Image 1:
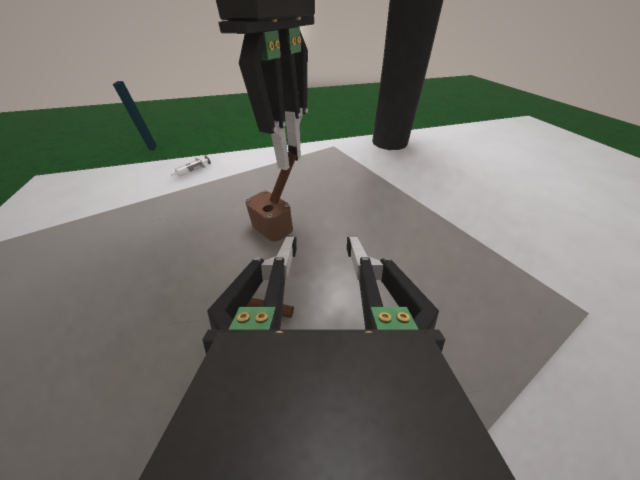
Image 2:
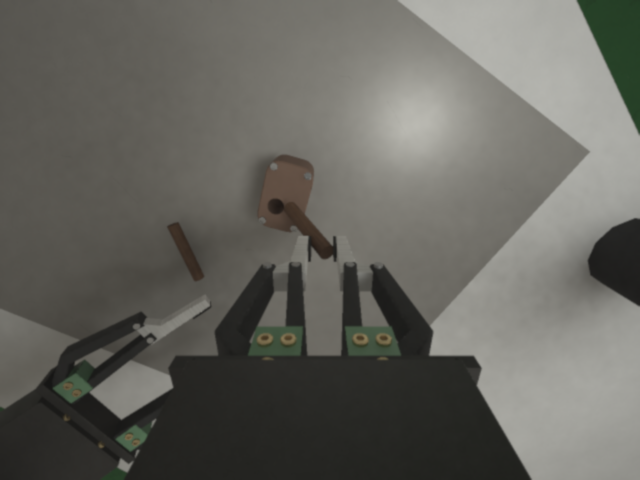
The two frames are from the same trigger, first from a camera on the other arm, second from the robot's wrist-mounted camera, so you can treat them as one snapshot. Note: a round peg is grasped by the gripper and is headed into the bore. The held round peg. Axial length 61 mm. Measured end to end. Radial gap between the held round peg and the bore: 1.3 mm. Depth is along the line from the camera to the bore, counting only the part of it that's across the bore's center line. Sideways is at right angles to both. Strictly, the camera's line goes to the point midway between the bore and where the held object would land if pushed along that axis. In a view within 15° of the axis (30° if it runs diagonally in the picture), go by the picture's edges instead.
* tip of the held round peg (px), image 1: (273, 201)
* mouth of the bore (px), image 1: (268, 208)
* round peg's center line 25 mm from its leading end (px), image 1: (280, 182)
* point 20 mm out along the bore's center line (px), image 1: (265, 194)
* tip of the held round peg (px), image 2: (290, 208)
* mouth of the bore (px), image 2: (275, 206)
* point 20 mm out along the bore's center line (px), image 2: (272, 214)
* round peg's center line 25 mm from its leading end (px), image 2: (303, 224)
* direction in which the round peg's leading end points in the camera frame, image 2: [-0.47, -0.56, 0.68]
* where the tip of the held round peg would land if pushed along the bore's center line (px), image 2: (290, 206)
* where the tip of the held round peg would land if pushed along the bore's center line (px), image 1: (274, 203)
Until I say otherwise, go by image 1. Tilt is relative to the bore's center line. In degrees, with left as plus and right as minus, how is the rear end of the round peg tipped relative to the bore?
-30°
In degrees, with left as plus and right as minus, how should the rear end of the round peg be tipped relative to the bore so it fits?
+30°
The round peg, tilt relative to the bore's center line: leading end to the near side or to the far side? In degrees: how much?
12° to the near side
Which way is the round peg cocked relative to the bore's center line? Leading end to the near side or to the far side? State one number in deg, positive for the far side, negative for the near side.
-12
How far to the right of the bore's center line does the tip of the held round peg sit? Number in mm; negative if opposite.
8.3
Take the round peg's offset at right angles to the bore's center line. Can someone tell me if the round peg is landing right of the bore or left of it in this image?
It's landing right of it.
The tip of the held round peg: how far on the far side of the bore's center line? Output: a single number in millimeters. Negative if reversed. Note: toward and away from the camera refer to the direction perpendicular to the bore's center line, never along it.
8.6
